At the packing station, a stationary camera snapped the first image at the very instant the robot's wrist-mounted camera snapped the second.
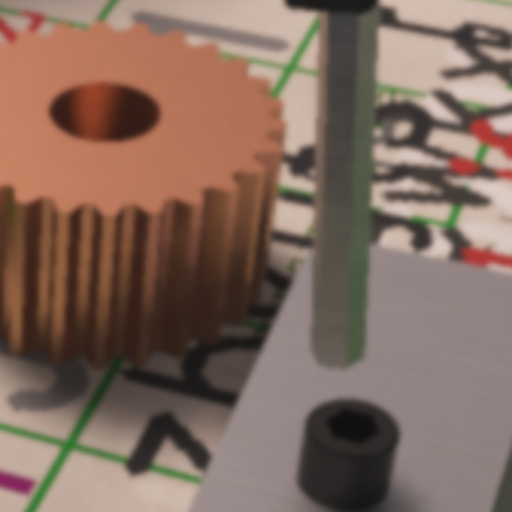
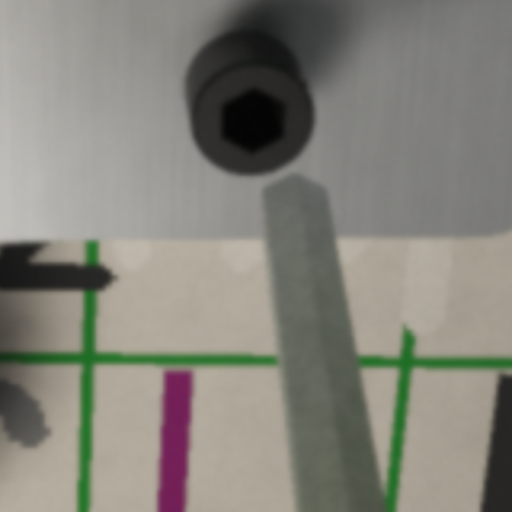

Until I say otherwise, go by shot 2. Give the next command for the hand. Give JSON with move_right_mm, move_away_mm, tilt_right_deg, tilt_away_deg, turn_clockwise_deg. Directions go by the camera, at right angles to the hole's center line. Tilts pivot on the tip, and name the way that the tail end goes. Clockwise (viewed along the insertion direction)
{"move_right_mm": -1.2, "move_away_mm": -2.9, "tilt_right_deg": 4, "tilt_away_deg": -6, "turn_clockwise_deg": 1}
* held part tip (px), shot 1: (337, 356)
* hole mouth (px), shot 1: (352, 426)
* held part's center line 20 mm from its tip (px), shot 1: (343, 177)
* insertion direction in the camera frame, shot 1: [0.03, 0.71, 0.70]
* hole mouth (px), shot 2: (253, 120)
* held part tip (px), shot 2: (293, 201)
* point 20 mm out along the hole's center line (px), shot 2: (284, 232)
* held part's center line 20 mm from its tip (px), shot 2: (318, 367)
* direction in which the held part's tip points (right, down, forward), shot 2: [0.00, -0.49, 0.87]
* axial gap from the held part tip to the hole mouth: 9.8 mm
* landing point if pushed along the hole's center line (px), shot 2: (277, 149)
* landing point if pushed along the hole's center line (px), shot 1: (324, 432)

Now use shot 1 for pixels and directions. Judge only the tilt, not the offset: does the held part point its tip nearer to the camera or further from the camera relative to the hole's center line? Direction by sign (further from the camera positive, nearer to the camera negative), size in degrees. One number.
-3
